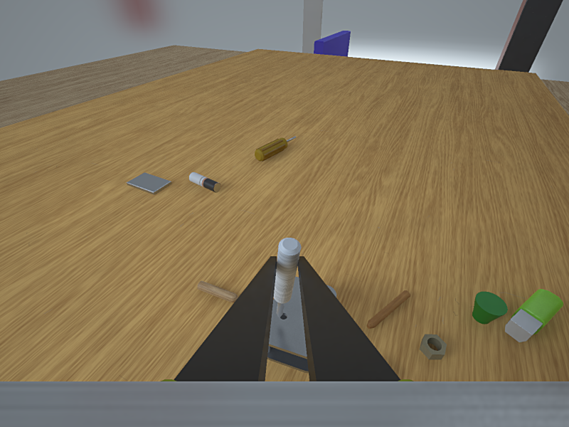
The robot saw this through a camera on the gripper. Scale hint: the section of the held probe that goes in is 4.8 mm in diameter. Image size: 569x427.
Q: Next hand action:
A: Tilt the held probe's top 5 degrees left and 8 degrees away from the camera, pivoting on its bottom. Shift the held probe 3.5 mm right and 4.7 mm away from the camera. Then guide it straight in.
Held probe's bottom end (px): (279, 317)
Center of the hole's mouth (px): (283, 316)
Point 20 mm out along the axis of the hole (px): (283, 300)
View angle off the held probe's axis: 25 degrees
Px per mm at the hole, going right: 1.3
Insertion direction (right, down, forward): [0.00, 0.78, 0.62]
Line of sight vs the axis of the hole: 32 degrees
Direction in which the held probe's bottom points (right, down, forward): [-0.09, 0.69, 0.72]
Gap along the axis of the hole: 6.5 mm
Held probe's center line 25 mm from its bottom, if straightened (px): (278, 296)
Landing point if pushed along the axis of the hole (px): (279, 321)
